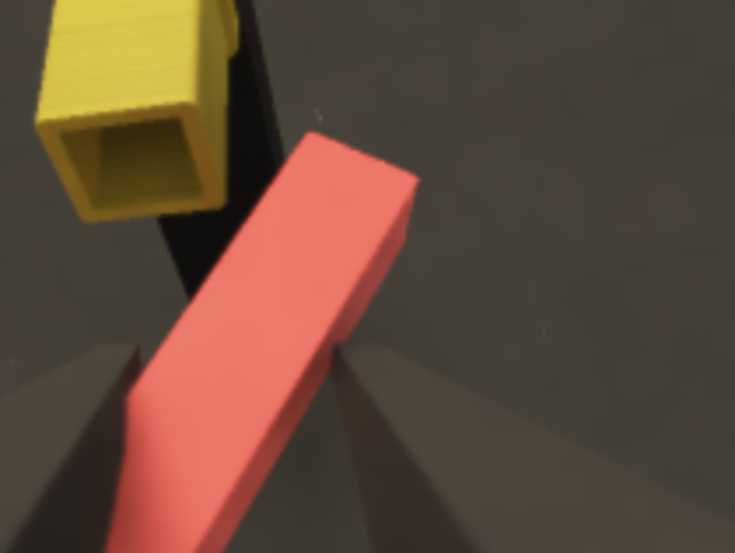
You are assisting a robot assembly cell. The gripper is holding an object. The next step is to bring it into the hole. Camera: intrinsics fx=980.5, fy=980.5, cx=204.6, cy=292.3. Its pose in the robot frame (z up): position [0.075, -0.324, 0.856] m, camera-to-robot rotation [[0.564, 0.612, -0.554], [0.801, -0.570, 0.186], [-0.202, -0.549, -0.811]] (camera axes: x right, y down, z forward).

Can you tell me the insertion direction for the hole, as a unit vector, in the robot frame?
[-0.80, 0.60, 0.00]

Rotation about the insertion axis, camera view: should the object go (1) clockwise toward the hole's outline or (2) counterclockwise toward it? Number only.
2

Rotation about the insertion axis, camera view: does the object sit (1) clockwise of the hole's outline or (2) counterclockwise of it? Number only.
1

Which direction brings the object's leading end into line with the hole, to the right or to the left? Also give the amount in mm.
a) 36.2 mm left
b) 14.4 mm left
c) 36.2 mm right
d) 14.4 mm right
a

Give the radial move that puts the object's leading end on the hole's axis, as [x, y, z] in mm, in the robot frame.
[-21.8, -29.4, 0.7]

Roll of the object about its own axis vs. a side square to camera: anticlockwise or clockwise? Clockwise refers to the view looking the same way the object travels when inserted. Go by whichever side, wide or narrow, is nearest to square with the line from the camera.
Anticlockwise

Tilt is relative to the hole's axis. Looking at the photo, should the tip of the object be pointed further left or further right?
It should be pointed further left.

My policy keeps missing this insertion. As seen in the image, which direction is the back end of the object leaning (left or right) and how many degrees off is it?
Left, 30 degrees

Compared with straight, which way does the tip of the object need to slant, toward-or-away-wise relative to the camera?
Away from the camera

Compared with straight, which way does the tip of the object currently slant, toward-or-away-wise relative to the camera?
Toward the camera

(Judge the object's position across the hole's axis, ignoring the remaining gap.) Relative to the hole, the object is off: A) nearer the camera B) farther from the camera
A

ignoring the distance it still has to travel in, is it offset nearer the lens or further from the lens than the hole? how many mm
nearer the lens, 5.6 mm

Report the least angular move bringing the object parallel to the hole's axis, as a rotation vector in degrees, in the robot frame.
[0, 0, 30]
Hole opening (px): (134, 166)
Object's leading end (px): (359, 186)
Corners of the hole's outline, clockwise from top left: (56, 132), (180, 116), (206, 197), (93, 210)
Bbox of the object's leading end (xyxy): [311, 133, 414, 236]
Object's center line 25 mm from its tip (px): (281, 310)
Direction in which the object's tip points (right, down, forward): [0.52, -0.76, 0.39]
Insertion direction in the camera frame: [0.02, -0.83, 0.56]

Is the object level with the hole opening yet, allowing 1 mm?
No
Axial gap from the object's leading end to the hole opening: 9.2 mm
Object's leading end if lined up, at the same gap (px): (130, 209)
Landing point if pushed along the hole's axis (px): (356, 142)
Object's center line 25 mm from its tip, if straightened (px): (371, 323)
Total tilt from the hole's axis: 30 deg
